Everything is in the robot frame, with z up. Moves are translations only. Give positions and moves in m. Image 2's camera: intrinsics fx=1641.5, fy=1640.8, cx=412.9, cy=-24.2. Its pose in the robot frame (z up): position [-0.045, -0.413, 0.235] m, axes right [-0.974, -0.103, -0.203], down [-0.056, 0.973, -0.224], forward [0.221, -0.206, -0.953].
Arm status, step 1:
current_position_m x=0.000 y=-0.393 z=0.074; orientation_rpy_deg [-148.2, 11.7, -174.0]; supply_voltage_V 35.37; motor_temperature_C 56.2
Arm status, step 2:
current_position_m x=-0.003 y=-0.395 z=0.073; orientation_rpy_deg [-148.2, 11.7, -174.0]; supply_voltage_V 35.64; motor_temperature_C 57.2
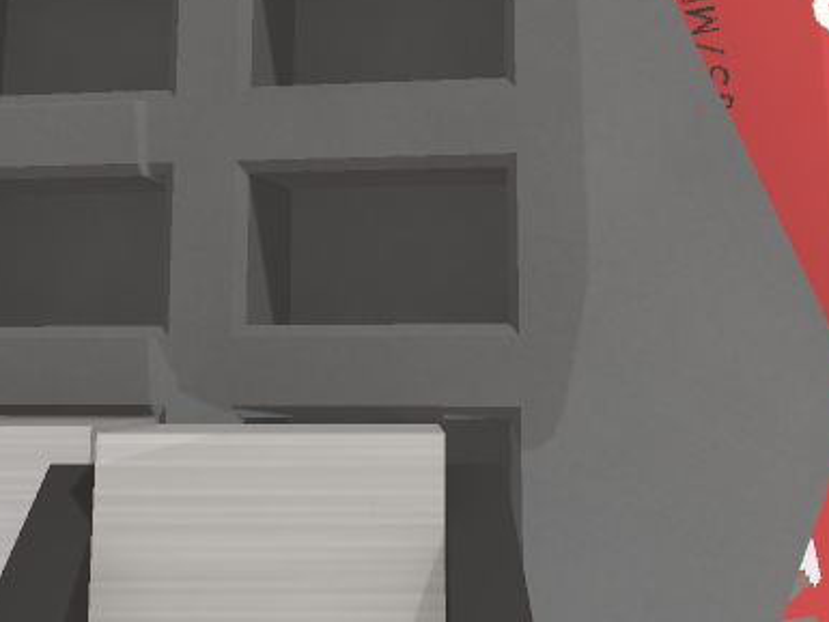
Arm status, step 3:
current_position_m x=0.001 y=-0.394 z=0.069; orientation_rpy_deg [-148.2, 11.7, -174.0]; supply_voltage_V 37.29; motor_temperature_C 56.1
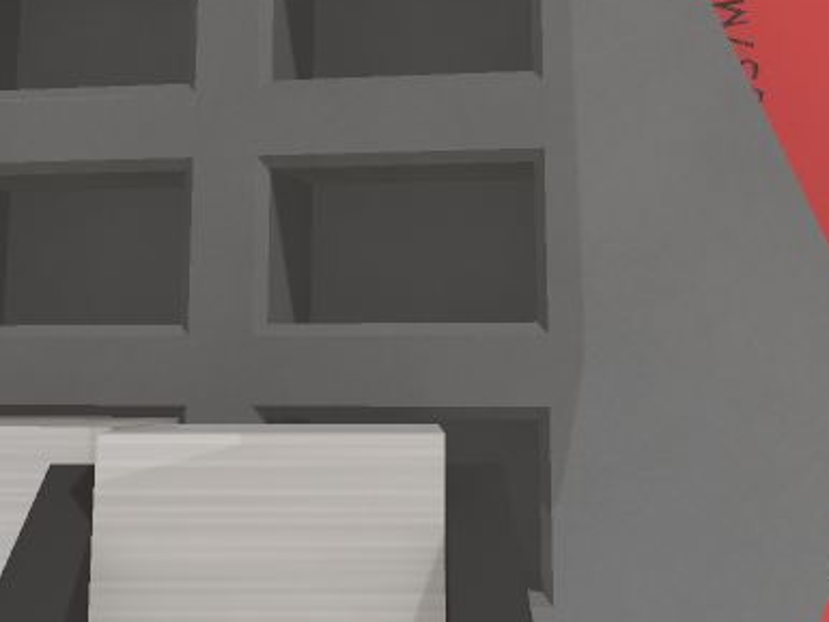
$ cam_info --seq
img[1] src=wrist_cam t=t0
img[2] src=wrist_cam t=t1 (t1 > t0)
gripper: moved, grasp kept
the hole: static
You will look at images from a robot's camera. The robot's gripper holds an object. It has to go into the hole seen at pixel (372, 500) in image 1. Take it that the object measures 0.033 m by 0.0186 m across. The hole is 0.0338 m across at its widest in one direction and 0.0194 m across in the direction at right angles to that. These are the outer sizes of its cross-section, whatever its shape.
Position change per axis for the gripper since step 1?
x=0.001 y=-0.001 z=-0.005
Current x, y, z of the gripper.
x=0.001 y=-0.394 z=0.069
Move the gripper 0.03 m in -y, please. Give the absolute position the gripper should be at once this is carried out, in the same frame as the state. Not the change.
x=0.001 y=-0.424 z=0.069
